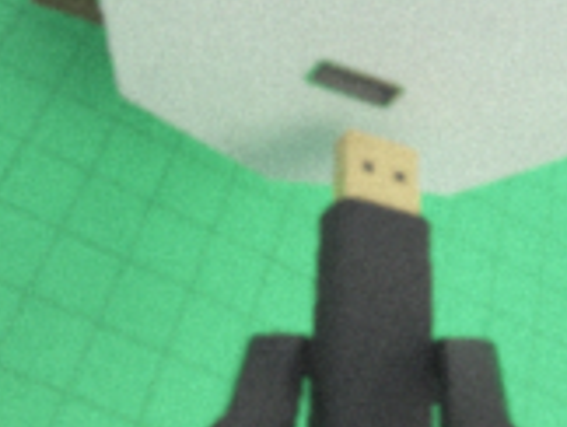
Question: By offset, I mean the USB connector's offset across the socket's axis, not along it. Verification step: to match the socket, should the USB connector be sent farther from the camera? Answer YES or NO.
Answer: NO
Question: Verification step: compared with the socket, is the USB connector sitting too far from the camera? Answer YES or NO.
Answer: YES
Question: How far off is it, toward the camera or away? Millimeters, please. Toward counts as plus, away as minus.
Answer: -9 mm
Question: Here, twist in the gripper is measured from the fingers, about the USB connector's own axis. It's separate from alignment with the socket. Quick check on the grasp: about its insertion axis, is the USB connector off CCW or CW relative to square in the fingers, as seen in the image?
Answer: CW
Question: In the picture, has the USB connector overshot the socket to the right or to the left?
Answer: It has overshot to the right.
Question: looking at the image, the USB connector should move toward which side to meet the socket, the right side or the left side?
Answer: the left side
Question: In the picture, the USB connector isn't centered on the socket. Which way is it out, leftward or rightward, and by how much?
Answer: Rightward, 3 mm
